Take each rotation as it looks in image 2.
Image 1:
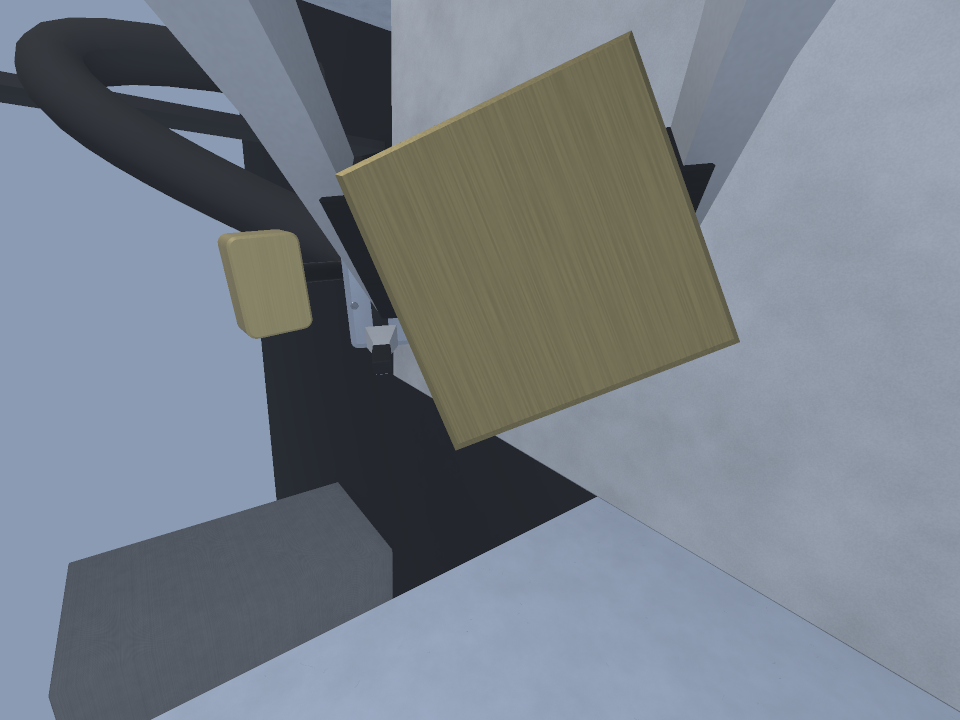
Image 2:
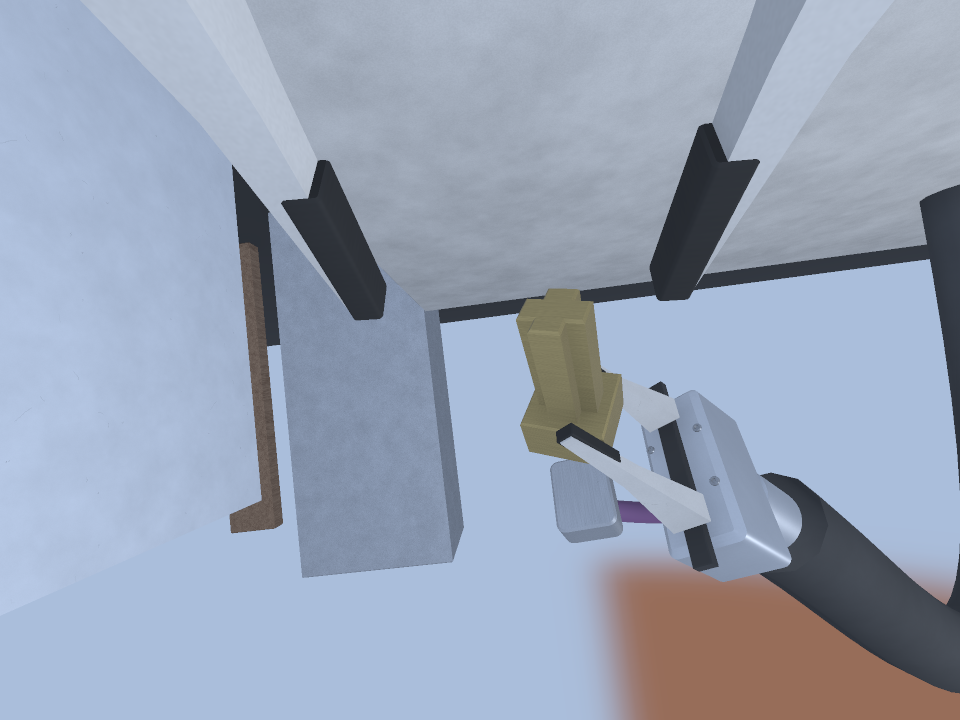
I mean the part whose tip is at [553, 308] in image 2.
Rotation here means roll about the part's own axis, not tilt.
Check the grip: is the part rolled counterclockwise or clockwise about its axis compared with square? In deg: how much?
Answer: 19 degrees clockwise
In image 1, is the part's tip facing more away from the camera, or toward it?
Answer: Away
